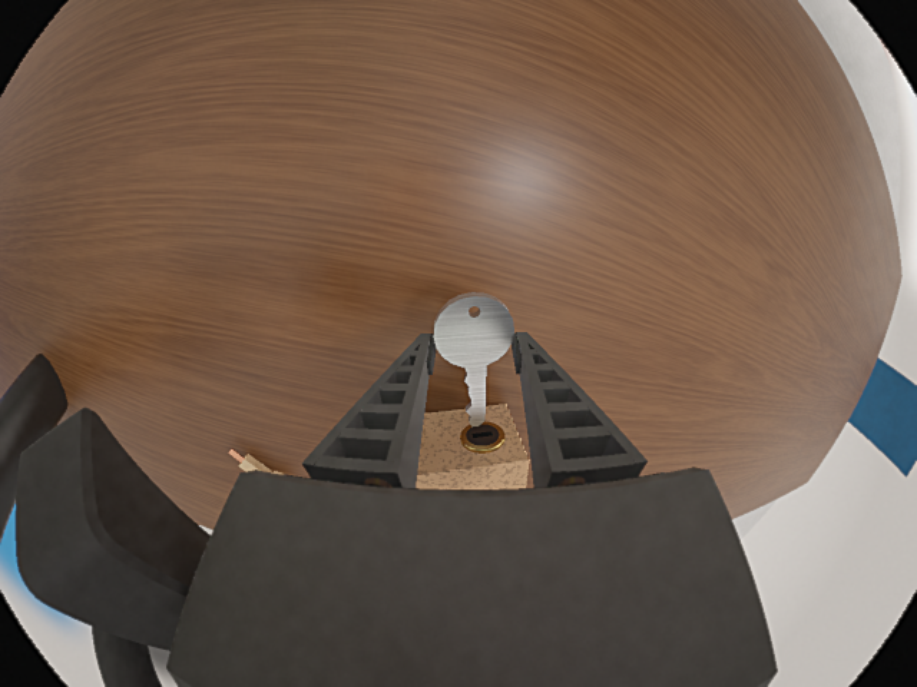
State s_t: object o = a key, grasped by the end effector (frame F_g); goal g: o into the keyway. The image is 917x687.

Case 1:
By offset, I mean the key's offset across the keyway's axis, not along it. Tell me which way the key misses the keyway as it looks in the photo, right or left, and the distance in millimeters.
Left, 3.1 millimeters

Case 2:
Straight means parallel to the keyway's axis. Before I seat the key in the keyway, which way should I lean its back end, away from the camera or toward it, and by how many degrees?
Away from the camera, by 5 degrees.

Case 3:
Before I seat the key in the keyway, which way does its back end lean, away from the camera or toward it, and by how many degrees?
Toward the camera, by 5 degrees.

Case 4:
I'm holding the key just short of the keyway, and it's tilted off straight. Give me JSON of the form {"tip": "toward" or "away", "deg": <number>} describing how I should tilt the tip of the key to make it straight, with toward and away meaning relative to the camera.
{"tip": "toward", "deg": 5}
